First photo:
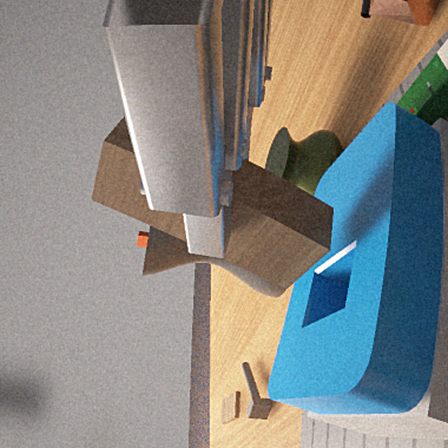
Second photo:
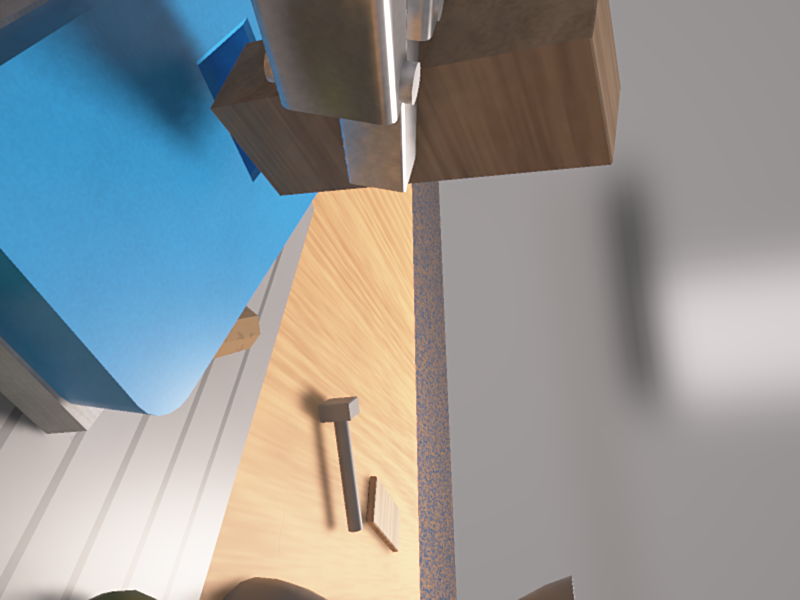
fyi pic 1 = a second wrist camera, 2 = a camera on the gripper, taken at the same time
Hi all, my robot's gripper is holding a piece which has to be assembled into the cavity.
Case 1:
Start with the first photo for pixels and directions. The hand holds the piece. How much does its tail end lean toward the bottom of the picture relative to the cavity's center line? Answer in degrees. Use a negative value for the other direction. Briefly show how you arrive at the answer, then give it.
Tip at [310, 249]
50 mm back along its center line: [161, 175]
If it were straight, that would be at [156, 188]
The difference has a component of 13.4 px toward the top of the picture
At about 3.4 px/mm, that's 13.4 / 3.4 = 3.9 mm
Its tail end leans asin(3.9 / 50) = 4° that way, so its tip points toward the bottom of the picture
So: -4
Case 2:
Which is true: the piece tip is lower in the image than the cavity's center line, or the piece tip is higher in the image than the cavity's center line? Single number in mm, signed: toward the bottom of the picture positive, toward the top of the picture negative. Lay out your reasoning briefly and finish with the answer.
Tip at [310, 249], cavity at [327, 286]
Gap along the axis ≈ 8.1 mm
Pushed straight in, it lands at [332, 259]
Its miss has a component of 27.1 px toward the top of the picture
Scale that way ≈ 3.21 px/mm
Offset = 27.1 / 3.21 = 8.4 mm
So: -8.4
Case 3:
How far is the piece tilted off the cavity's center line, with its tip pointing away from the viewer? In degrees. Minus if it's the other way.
3
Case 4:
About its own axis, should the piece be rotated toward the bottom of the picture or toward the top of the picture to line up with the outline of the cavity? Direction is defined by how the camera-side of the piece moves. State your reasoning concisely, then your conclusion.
Across its tip, its midline runs from [290, 268] to [332, 228]
Matched to the cavity, that would run from [292, 261] to [331, 235]
So it's rolled about 13° toward the top of the picture
So: Down
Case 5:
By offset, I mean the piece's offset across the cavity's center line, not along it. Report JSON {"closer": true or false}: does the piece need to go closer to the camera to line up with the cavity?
{"closer": true}
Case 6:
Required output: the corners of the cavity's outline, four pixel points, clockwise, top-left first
[315, 272], [354, 244], [343, 305], [303, 324]
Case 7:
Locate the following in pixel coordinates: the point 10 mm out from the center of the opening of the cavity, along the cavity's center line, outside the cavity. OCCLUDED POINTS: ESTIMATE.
[298, 274]
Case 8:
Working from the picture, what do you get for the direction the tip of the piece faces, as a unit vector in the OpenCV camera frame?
[0.89, 0.39, 0.23]
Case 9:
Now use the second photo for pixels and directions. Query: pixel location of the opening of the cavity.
[250, 101]
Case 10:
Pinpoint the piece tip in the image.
[262, 122]
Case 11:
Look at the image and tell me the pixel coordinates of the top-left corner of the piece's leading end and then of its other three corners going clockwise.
[244, 43], [305, 133], [278, 196], [208, 108]
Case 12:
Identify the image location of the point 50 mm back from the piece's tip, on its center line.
[503, 83]
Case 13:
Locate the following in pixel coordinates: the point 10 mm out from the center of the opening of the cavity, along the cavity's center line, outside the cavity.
[290, 96]
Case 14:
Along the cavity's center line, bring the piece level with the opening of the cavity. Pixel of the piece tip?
[229, 125]
